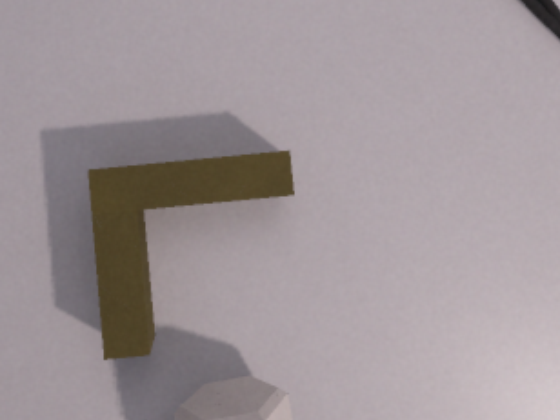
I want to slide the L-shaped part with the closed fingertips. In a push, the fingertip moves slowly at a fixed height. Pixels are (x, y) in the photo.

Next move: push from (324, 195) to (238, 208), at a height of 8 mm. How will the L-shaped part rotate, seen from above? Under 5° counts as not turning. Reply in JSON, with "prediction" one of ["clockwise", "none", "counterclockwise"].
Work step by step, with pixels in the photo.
In the photo, it goes mostly left.
The center of mass is at (164, 221).
The push's line passes through the center of mass.
Pushing left, through the center of mass, slides it with almost no turn.
Answer: {"prediction": "none"}
